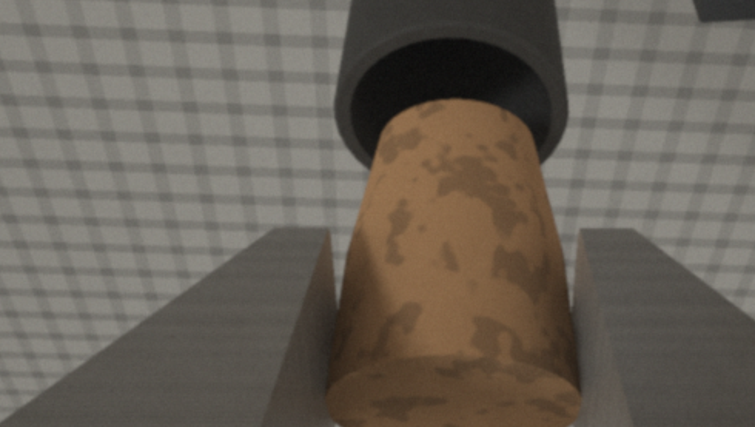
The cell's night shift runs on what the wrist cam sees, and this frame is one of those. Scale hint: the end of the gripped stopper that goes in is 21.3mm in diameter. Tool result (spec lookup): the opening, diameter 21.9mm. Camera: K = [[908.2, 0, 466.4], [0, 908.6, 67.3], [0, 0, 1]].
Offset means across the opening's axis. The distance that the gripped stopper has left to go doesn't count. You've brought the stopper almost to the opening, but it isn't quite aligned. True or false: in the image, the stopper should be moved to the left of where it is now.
True
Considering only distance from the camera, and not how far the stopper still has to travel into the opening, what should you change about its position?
Move it closer to the camera
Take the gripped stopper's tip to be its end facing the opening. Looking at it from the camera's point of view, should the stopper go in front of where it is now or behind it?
front
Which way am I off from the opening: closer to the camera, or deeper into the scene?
Deeper into the scene.
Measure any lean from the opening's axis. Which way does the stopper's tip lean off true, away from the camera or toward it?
Toward
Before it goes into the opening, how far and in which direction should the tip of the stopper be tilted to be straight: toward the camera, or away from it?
10° away from the camera
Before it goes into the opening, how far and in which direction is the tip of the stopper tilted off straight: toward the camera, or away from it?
10° toward the camera
